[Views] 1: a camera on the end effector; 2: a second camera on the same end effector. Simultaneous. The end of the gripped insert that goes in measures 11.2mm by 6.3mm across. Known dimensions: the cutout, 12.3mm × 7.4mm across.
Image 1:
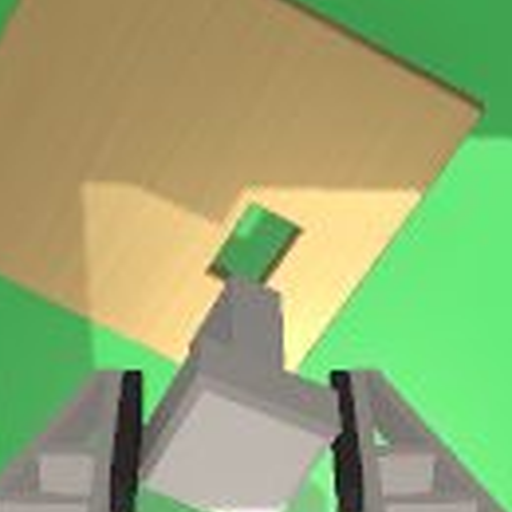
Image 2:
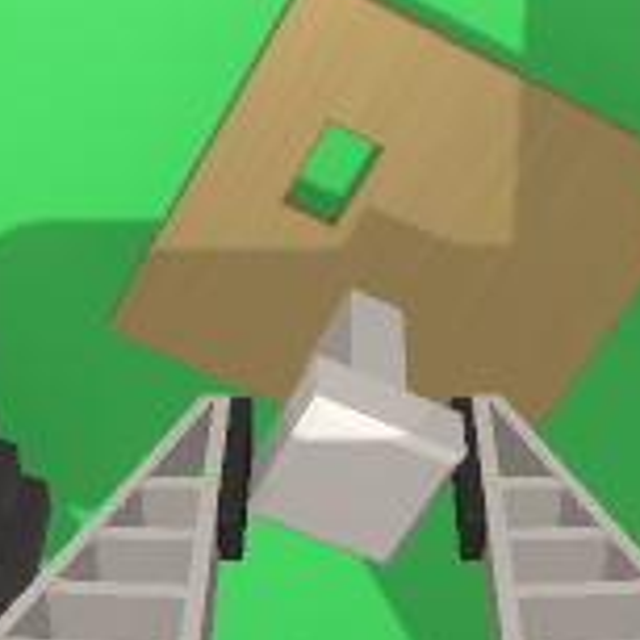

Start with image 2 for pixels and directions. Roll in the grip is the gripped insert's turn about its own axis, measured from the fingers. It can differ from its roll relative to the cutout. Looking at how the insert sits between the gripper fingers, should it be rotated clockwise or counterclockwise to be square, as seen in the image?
Counterclockwise
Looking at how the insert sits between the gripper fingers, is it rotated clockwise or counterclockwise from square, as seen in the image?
Clockwise
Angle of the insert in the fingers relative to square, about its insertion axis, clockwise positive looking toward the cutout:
+27°
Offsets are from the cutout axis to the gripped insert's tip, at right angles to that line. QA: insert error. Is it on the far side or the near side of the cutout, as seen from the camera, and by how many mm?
Far side, 7 mm
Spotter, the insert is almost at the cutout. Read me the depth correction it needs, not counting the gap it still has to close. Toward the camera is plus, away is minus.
+7 mm
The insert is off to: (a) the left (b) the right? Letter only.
b
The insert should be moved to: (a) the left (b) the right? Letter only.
a
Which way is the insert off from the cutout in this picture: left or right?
right
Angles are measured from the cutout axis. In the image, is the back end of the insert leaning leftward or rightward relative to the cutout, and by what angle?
Leftward, 3°
